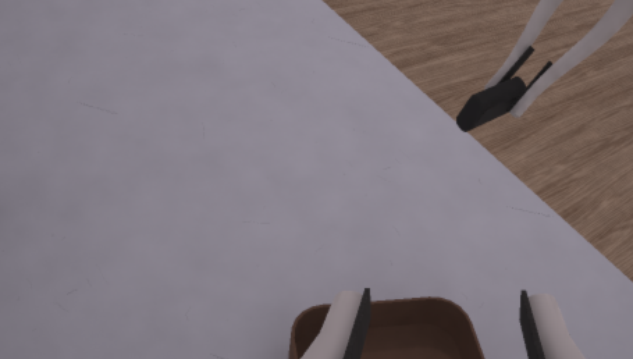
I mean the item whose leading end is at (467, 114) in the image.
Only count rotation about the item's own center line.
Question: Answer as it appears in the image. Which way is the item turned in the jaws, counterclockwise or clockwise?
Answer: Clockwise

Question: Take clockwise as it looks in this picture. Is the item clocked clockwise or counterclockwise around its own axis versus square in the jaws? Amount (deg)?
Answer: Clockwise, 17°

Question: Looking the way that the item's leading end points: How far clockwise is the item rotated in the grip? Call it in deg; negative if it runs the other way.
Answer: -17
